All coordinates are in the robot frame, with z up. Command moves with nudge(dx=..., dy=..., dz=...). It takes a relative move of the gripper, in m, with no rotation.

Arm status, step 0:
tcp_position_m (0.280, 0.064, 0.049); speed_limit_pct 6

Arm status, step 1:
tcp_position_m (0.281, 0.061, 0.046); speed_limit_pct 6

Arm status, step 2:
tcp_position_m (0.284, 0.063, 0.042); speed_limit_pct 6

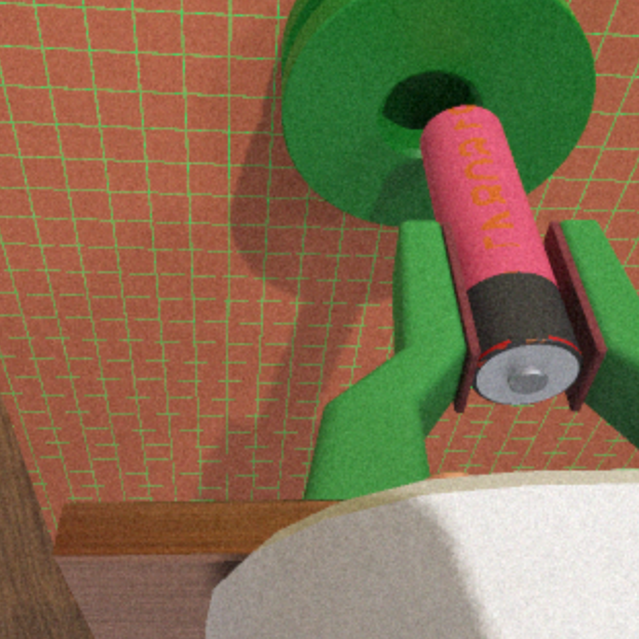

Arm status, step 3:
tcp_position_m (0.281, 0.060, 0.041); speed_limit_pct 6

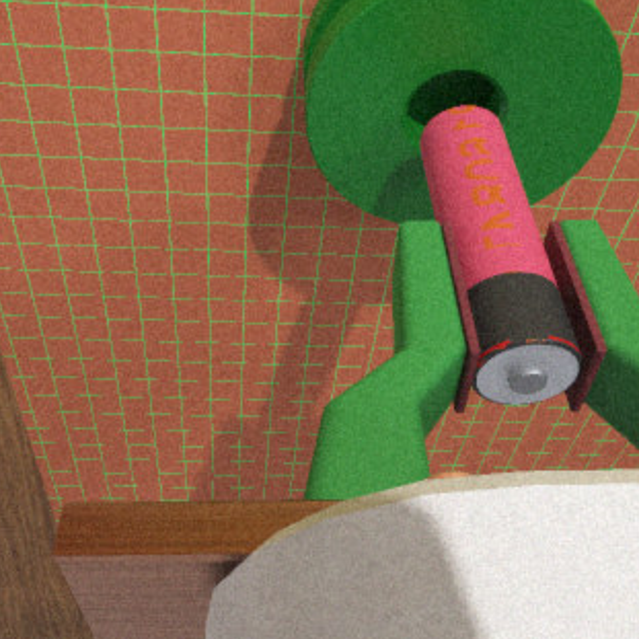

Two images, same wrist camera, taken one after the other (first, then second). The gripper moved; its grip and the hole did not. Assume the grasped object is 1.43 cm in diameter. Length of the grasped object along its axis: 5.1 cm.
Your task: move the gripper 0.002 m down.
nudge(dx=0.000, dy=0.000, dz=-0.002)
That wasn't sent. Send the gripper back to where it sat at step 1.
nudge(dx=0.000, dy=0.001, dz=0.005)
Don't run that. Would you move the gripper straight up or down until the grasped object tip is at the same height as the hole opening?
nudge(dx=0.000, dy=0.000, dz=-0.007)
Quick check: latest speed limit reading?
6%
